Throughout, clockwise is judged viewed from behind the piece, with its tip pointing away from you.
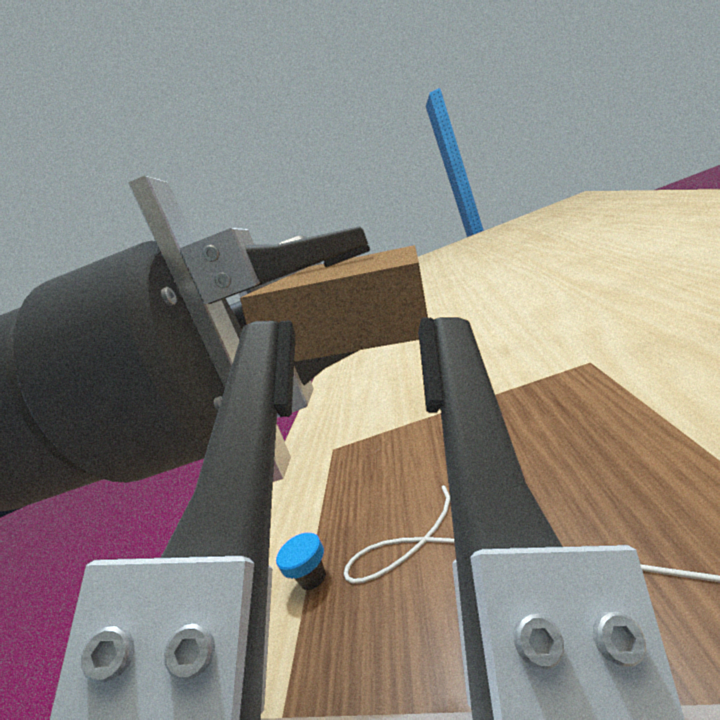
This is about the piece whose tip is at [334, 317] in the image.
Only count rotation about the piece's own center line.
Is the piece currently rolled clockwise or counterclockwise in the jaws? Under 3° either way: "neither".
Counterclockwise
